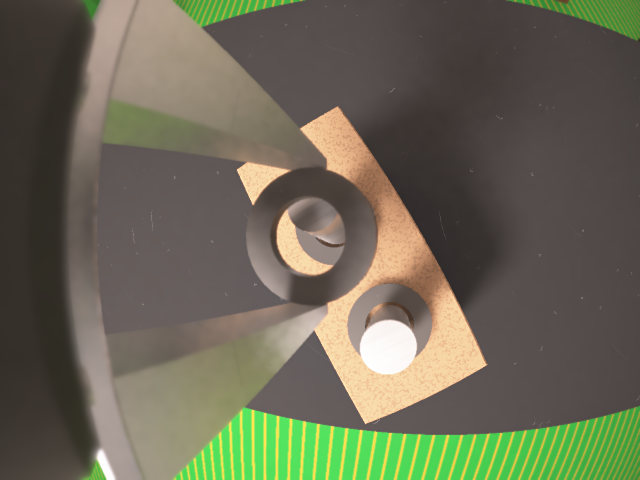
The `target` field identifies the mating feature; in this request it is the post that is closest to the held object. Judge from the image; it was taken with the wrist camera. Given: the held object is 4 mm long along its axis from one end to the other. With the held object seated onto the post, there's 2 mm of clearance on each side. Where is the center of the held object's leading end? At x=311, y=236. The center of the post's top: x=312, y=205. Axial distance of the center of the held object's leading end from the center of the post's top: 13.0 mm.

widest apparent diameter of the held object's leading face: 131 px
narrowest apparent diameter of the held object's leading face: 124 px
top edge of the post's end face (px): x=312, y=179
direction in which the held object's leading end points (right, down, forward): [0.32, -0.02, 0.95]
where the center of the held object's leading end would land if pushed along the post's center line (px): x=321, y=240
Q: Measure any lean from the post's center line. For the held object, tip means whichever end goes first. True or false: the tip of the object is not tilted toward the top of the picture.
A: False
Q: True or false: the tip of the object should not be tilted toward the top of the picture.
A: True
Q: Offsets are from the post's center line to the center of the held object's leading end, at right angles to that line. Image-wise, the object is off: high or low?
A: Low
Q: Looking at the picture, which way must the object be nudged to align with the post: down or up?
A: Up
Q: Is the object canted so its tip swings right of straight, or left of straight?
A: Right
